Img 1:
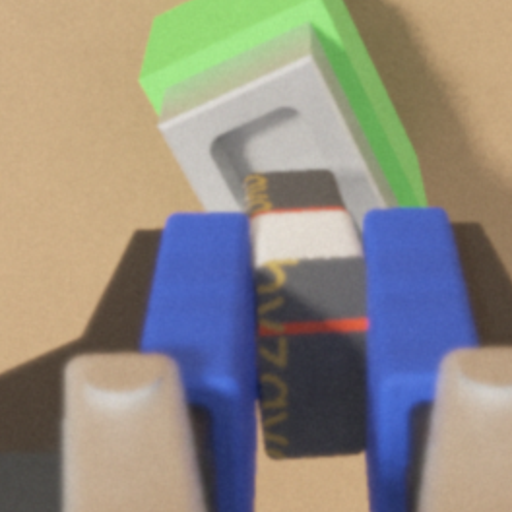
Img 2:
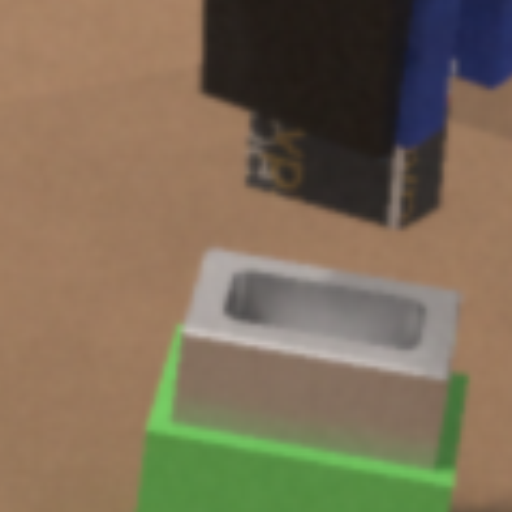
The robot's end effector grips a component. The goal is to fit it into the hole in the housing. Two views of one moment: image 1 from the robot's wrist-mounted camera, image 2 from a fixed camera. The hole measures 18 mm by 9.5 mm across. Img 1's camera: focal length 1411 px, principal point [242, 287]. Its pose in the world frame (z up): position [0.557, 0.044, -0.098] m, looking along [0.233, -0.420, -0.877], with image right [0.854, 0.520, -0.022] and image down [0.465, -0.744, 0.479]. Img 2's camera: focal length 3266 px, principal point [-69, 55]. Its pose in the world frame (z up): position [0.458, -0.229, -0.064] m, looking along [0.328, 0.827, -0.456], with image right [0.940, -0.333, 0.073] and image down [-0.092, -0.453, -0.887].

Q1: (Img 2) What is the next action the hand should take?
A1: Swing the component's tail end 3 degrees right and 7 degrees to the near side, pivoting on its leading end. Roll it 24 degrees counterclockwise, as seen from its tail end. Then slide it straight in.
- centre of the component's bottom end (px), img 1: [291, 260]
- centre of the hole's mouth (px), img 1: [290, 200]
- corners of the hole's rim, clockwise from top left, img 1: [202, 142], [294, 100], [374, 257], [286, 294]
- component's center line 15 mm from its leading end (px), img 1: [307, 330]
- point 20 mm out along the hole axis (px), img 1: [292, 304]
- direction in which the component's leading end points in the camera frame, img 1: [-0.05, -0.38, 0.92]
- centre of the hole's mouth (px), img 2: [325, 309]
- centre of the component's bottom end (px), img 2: [341, 195]
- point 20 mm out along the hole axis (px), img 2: [353, 119]
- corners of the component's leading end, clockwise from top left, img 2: [240, 184], [285, 160], [444, 205], [401, 231]
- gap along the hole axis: 0.012 m
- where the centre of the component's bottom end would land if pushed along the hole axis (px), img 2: [324, 309]
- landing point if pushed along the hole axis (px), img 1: [290, 200]
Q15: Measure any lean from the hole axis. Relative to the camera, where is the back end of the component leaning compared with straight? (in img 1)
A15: Toward the camera
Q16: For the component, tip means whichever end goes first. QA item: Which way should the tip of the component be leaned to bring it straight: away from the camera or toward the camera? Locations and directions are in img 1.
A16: The tip should be leaned 6° toward the camera.
